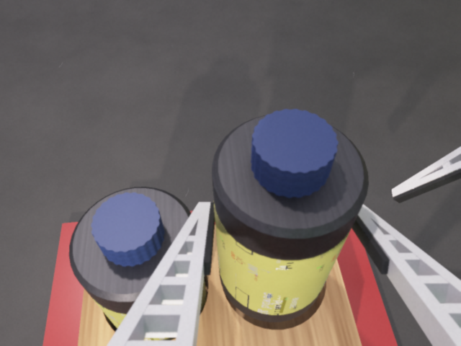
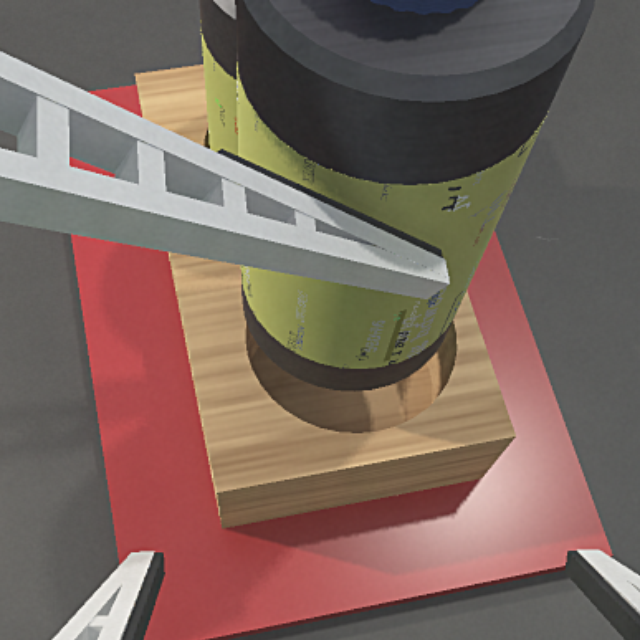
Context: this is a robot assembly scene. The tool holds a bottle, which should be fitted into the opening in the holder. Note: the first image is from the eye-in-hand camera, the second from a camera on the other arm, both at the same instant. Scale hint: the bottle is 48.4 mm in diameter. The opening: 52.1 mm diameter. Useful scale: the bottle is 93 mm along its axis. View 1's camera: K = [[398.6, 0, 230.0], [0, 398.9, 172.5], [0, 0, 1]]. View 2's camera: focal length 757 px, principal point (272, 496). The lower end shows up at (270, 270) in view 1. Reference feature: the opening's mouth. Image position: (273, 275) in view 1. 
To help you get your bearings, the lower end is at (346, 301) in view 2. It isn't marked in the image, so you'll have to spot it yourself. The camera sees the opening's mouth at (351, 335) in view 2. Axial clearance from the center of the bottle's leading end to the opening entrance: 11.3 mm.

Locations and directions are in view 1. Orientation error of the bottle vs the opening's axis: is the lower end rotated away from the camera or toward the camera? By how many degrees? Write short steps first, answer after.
Lower end at (270, 270)
50 mm back along its center line: (280, 216)
If it were straight, that would be at (280, 217)
The difference has a component of 0.4 px away from the camera
At about 2.33 px/mm, that's 0.4 / 2.33 = 0.2 mm
Its back end leans asin(0.2 / 50) = 0° that way
Answer: 0°
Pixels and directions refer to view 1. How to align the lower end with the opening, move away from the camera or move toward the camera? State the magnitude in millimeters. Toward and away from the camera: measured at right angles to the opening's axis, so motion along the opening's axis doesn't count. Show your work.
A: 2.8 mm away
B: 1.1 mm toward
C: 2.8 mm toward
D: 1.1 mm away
View 1: lower end at (270, 270), opening at (273, 275)
View 2: lower end at (346, 301), opening at (351, 335)
Let g be the gap along the axis, d the offset away from view 1's camera, and s the offset to the right in view 1
s ≈ -1.8 mm
In view 1 it looks 1.8 mm out along the axis: 0.39 g + 0.92 d + 0.01 s = 1.8
In view 2 it looks 7.3 mm out along the axis: 0.53 g + 0.06 d - 0.85 s = 7.3
Solving: g = 11.2 mm, d = -2.8 mm
Answer: A
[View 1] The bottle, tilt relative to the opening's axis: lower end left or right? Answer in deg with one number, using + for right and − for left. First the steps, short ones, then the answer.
Lower end at (270, 270)
50 mm back along its center line: (280, 216)
If it were straight, that would be at (280, 217)
The difference has a component of 0.4 px left
At about 2.73 px/mm, that's 0.4 / 2.73 = 0.1 mm
Its back end leans asin(0.1 / 50) = 0° that way
Answer: 0
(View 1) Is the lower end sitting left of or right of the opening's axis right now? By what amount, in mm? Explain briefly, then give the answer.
Lower end at (270, 270), opening at (273, 275)
Gap along the axis ≈ 11.3 mm
Pushed straight in, it lands at (268, 280)
Its miss has a component of 3.7 px left
Scale that way ≈ 2.04 px/mm
Offset = 3.7 / 2.04 = 1.8 mm
Answer: Left, 1.8 mm
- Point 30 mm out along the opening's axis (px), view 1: (279, 249)
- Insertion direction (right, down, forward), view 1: [0.01, 0.59, 0.80]
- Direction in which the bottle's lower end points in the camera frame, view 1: [0.01, 0.60, 0.80]
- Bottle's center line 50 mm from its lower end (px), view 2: (380, 133)
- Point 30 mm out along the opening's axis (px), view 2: (368, 259)
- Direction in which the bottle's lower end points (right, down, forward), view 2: [-0.03, 0.33, 0.94]
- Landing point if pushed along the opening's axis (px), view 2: (341, 327)
